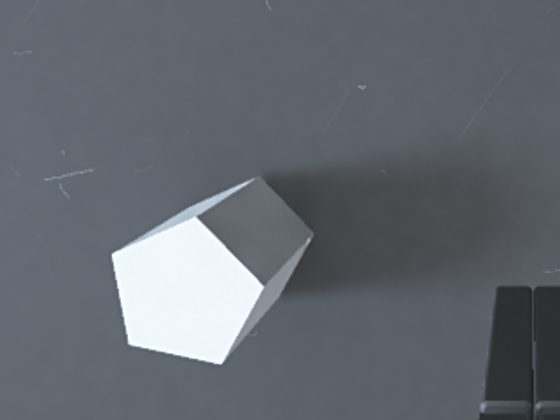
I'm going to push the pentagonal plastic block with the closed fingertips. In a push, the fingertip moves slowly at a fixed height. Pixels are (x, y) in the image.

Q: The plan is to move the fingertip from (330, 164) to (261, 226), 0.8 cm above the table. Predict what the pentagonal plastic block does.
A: It slides along with almost no turn.
